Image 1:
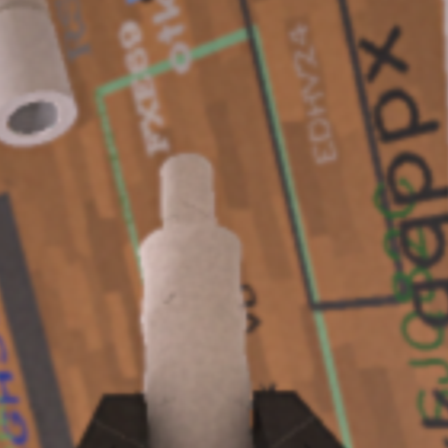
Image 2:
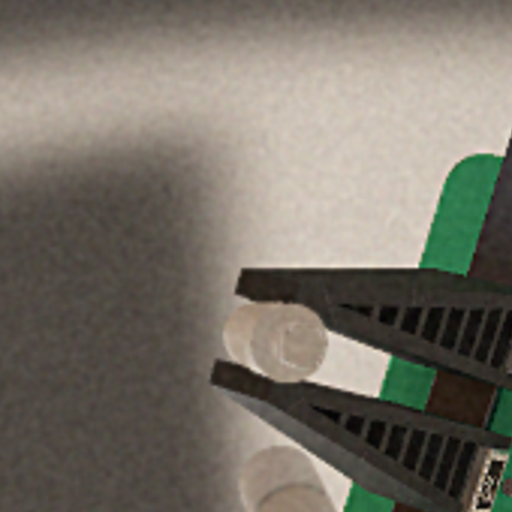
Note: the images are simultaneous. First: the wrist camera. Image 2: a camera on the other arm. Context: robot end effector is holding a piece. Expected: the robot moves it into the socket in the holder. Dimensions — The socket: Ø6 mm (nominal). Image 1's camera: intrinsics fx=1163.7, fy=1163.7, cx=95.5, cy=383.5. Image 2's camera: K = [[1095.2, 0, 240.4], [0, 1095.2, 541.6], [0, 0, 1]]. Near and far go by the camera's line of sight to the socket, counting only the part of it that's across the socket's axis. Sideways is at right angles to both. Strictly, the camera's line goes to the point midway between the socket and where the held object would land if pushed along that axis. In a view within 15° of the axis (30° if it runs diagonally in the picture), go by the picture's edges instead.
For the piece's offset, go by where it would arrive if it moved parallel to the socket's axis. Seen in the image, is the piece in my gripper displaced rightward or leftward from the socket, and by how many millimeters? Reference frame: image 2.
Rightward, 10.6 mm
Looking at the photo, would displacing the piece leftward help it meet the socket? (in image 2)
Yes
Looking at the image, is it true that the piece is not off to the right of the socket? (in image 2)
No
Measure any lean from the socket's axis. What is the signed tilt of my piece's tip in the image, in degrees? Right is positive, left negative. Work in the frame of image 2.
6.3°
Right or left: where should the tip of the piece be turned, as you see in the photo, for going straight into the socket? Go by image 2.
left
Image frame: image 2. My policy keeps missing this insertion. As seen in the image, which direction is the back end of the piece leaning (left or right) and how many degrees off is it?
Left, 6.3 degrees
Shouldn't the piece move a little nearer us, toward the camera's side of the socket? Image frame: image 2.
No
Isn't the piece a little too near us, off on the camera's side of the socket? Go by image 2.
Yes
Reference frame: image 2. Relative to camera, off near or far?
Near
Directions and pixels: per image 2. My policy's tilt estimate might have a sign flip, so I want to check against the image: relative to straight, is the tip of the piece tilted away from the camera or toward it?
The tip is tilted toward the camera.
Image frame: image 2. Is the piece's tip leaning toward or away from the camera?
It's leaning toward the camera.
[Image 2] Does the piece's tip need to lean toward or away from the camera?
It needs to lean away from the camera.
